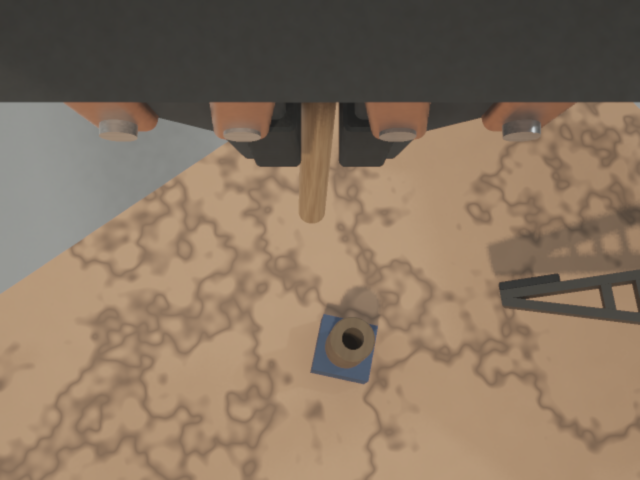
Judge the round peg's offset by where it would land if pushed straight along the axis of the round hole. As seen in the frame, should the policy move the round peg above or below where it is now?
Below
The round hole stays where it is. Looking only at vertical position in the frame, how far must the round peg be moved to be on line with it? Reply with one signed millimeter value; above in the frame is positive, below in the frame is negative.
-21 mm
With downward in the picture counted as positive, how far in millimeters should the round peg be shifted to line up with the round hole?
+21 mm
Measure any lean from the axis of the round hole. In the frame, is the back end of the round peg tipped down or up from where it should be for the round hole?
up
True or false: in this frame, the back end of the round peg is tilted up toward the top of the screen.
True
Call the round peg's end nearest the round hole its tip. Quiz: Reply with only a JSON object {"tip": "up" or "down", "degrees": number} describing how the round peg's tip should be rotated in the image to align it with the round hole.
{"tip": "up", "degrees": 6}
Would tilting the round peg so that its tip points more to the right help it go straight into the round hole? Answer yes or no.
no
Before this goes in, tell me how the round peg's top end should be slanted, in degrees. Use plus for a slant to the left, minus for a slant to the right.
-3°
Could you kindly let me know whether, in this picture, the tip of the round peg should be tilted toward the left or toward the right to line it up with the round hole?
The tip should be tilted toward the left.
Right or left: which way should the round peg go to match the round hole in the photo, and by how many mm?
Right, 15 mm
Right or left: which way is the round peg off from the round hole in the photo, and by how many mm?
Left, 15 mm
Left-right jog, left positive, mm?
-15 mm
